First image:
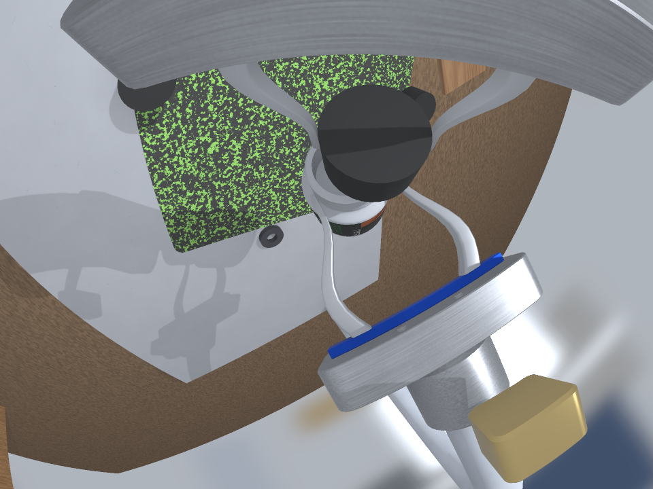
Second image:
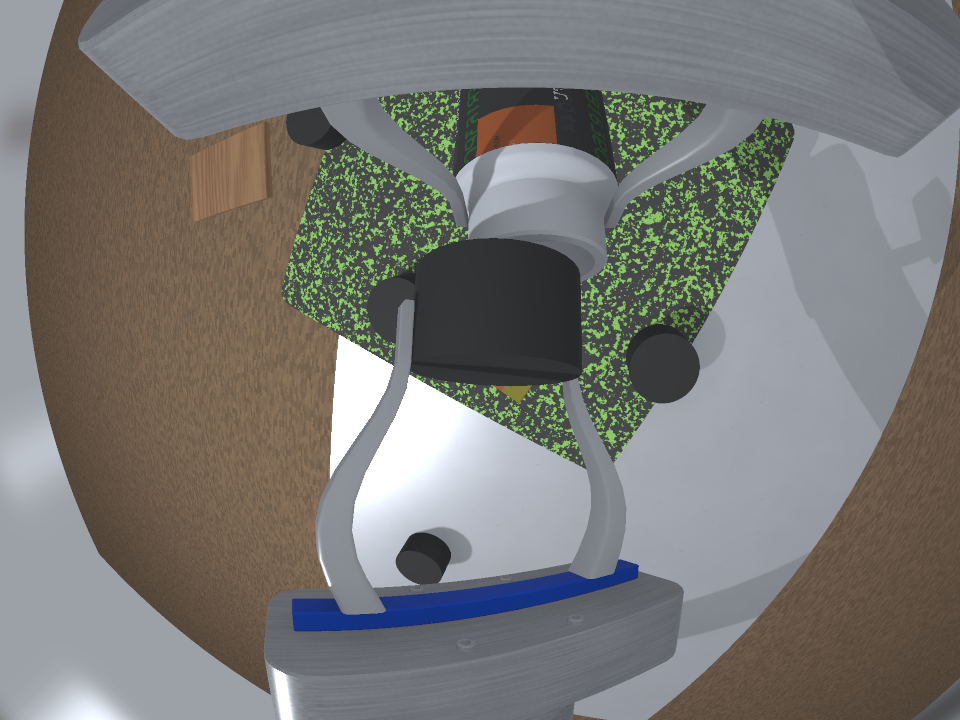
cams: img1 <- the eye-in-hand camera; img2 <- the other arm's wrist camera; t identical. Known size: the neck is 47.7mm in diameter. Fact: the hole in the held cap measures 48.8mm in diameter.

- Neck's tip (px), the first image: (345, 163)
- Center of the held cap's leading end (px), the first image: (370, 156)
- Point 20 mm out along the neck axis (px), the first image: (343, 148)
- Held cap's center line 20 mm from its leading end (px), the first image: (373, 140)
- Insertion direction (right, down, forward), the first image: [0.09, 0.13, 0.99]
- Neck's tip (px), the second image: (537, 265)
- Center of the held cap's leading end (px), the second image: (498, 276)
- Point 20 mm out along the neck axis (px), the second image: (538, 321)
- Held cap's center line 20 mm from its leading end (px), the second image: (495, 336)
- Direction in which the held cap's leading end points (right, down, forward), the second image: [0.04, -0.98, 0.21]
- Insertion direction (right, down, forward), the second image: [0.02, -0.98, 0.19]
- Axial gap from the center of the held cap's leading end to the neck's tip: 6 mm
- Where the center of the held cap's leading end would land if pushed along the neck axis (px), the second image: (498, 258)
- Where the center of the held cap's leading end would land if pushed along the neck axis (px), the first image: (370, 161)
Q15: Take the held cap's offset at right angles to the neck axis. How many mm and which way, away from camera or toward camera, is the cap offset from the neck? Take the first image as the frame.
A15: 1 mm away from the camera.
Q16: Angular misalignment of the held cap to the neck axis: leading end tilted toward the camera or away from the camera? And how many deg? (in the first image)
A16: 1° away
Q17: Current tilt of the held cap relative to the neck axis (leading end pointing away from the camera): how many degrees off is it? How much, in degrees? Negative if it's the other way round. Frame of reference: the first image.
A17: 1
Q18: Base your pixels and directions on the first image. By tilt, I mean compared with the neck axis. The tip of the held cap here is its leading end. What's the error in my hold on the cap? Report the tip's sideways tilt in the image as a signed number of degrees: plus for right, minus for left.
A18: -2°
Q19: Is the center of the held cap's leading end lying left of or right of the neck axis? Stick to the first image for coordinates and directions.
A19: Right
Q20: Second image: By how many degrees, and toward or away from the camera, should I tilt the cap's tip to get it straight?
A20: 2 degrees, toward the camera.
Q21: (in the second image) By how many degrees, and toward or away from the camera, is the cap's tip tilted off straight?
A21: 2 degrees, away from the camera.
